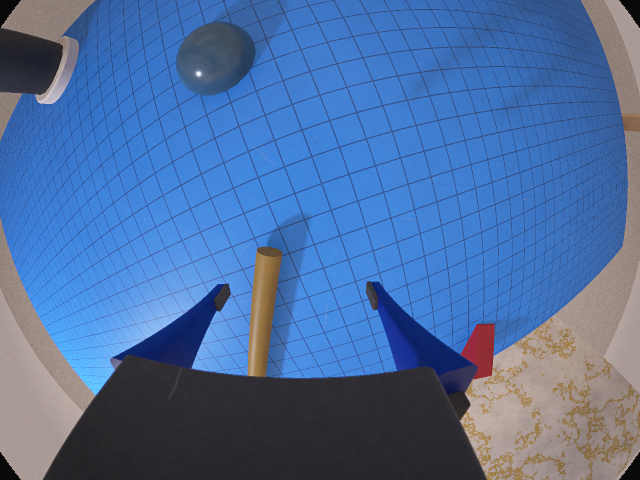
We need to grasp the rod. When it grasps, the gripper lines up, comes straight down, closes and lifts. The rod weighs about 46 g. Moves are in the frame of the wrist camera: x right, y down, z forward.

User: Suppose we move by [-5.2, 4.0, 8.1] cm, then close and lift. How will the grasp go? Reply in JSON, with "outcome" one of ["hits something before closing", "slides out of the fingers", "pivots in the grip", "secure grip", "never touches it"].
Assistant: {"outcome": "secure grip"}

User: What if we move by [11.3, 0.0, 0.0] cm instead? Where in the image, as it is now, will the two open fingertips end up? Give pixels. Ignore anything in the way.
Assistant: [444, 286] and [524, 275]

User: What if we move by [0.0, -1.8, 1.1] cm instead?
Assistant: [236, 252] and [363, 249]

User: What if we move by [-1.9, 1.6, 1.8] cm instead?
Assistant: [213, 306] and [325, 307]

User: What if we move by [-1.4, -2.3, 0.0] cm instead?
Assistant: [205, 243] and [338, 240]
